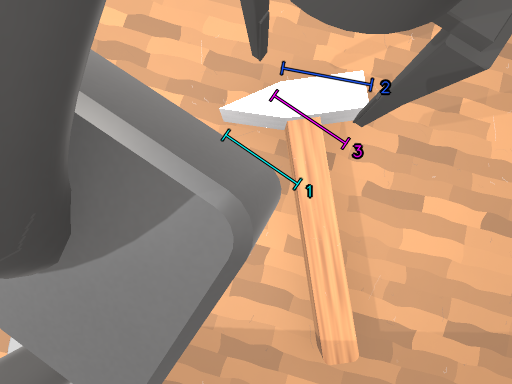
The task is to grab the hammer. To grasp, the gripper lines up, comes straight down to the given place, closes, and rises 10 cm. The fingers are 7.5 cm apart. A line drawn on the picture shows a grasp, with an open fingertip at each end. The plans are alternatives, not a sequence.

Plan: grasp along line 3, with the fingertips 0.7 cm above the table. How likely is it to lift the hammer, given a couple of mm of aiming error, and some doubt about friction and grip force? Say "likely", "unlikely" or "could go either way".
unlikely

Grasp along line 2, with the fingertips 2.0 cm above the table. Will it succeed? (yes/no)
no
